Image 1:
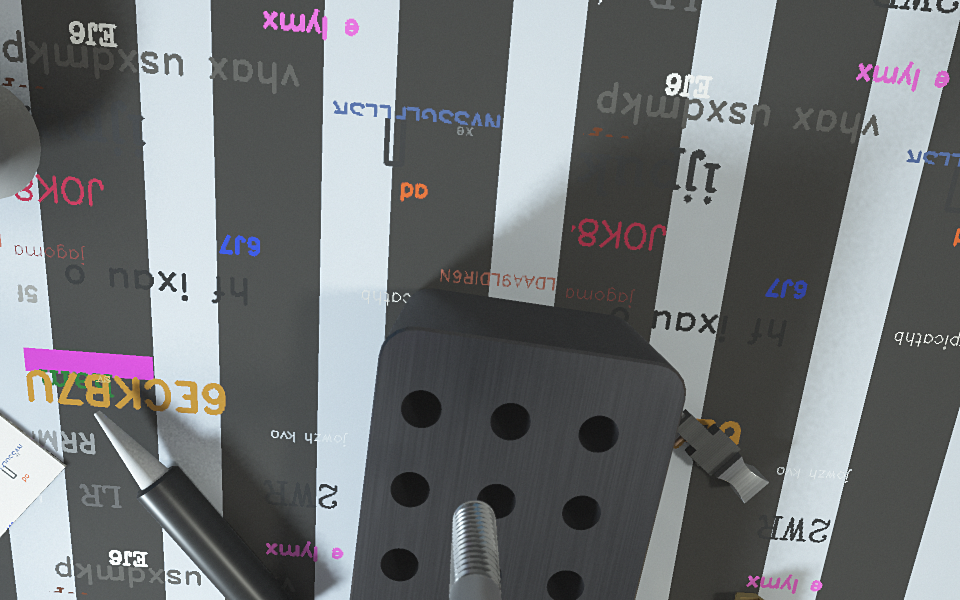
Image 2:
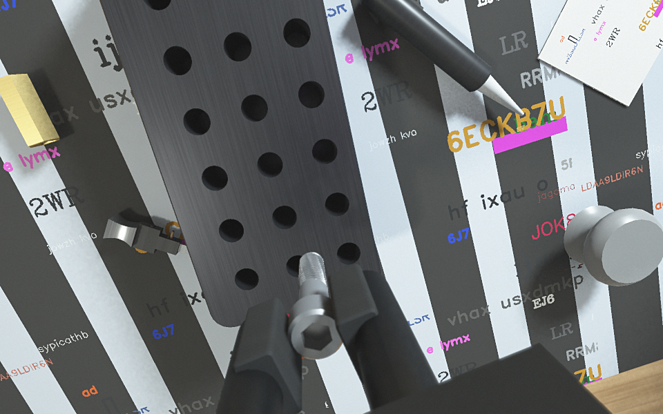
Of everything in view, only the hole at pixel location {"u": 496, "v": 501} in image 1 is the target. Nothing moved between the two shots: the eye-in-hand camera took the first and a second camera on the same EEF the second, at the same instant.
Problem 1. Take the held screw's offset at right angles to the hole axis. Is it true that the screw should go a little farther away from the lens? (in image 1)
Yes
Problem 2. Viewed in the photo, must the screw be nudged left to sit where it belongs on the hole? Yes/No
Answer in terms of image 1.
No
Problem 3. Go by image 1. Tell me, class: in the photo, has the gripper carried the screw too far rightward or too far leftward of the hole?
It has carried it too far leftward.
